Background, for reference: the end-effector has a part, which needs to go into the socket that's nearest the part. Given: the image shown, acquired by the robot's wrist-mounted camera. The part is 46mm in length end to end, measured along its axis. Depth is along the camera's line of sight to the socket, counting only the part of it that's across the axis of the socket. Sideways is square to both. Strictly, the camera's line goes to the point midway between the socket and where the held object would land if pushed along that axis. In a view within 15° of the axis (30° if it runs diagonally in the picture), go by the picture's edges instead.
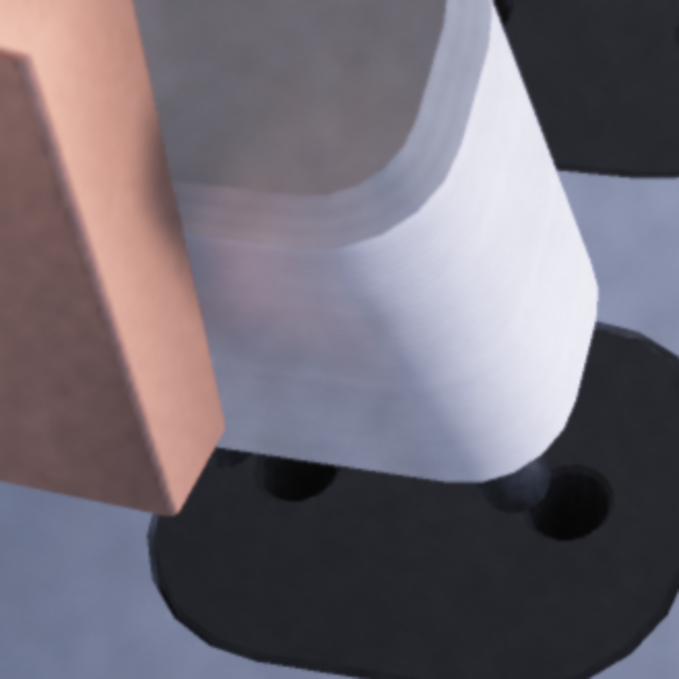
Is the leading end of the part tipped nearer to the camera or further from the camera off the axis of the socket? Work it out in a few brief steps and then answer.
If it were straight, the part would be seen about 37° from end-on
It's seen about 28° from end-on
Its back end leans 37 - 28 = 9° nearer to the camera, so its leading end points further from the camera
So: further
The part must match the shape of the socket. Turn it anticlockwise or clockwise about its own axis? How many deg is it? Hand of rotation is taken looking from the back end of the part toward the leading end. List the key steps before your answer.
Across its leading end, its midline runs from (362, 491) to (379, 429)
Matched to the socket, that would run from (362, 491) to (379, 429)
So it's rolled about 0°
So: 0°
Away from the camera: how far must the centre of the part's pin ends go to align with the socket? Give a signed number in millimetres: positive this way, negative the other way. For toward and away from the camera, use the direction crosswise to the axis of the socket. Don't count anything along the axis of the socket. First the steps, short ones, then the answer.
Leading end at (371, 460), socket at (431, 484)
Gap along the axis ≈ 8.6 mm
Pushed straight in, it lands at (402, 534)
Its miss has a component of 36.1 px nearer to the camera
Scale that way ≈ 12.38 px/mm
Offset = 36.1 / 12.38 = 2.9 mm
So: +2.9
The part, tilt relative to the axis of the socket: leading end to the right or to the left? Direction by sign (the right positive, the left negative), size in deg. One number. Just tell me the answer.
+6
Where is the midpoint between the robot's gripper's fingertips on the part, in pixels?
(165, 244)
